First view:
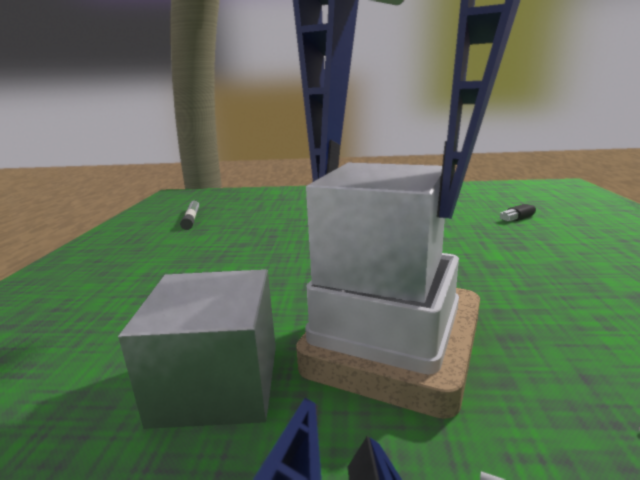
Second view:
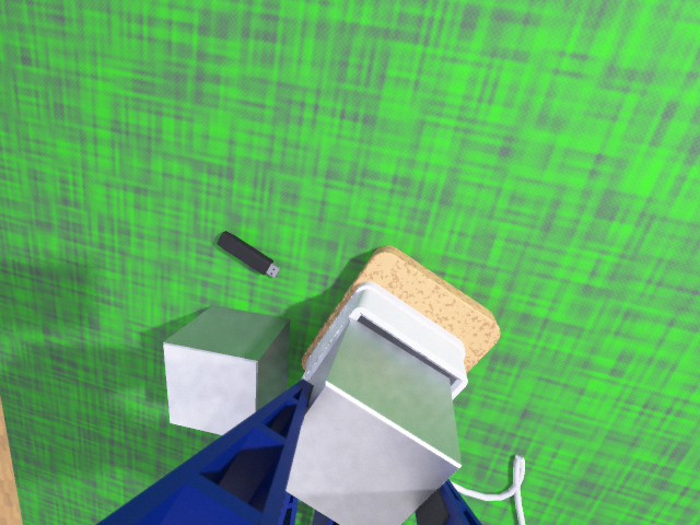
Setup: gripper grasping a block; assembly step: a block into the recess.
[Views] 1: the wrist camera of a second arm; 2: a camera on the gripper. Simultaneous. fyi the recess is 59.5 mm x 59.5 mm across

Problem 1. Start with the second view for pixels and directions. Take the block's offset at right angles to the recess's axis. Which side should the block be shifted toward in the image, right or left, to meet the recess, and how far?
Right, 3.2 mm
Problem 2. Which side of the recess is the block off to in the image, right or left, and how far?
Left, 3.2 mm
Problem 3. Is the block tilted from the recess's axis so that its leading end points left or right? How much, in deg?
0°
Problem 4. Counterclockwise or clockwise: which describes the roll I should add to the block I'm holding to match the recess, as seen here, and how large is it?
Clockwise, 2°.
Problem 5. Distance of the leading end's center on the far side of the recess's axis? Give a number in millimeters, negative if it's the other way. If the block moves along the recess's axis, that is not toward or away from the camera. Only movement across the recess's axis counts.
-0.3
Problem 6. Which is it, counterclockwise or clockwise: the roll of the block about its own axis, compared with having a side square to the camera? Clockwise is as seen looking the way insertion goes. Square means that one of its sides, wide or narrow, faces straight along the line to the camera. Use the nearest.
clockwise
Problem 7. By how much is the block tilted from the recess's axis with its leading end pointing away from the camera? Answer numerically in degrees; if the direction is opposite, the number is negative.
0
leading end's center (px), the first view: [380, 270]
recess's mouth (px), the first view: [386, 270]
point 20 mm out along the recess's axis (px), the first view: [387, 237]
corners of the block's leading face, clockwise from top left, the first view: [349, 245], [440, 256], [423, 303], [313, 285]
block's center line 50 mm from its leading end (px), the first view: [381, 182]
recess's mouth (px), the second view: [376, 387]
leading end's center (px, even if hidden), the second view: [370, 385]
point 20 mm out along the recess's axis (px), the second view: [372, 413]
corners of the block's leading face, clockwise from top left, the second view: [352, 318], [447, 377], [387, 446], [302, 393]
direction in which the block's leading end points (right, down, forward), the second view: [0.18, -0.30, 0.94]
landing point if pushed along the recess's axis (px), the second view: [370, 385]
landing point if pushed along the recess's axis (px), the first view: [380, 270]
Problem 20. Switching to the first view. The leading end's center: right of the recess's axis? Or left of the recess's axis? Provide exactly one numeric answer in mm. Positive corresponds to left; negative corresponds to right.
3.2
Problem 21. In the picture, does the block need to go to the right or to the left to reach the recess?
It needs to go to the right.
